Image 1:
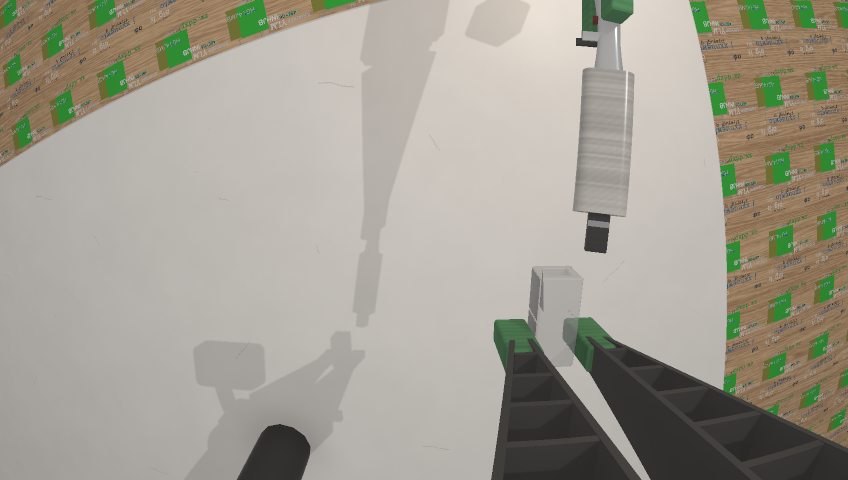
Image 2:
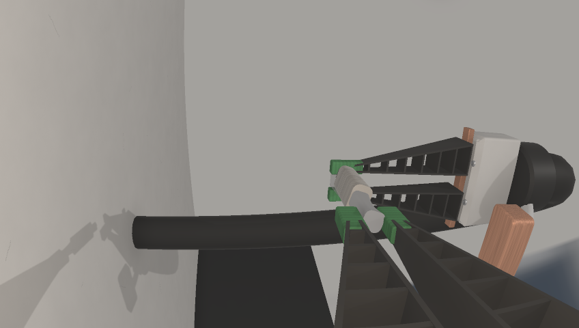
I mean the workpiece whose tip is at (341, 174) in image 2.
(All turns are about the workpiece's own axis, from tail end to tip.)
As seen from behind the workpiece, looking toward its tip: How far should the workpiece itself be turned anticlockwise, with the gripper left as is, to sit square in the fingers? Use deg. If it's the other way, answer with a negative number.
+17

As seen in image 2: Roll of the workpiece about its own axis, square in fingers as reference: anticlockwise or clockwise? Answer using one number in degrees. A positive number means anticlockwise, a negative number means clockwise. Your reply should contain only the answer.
-17
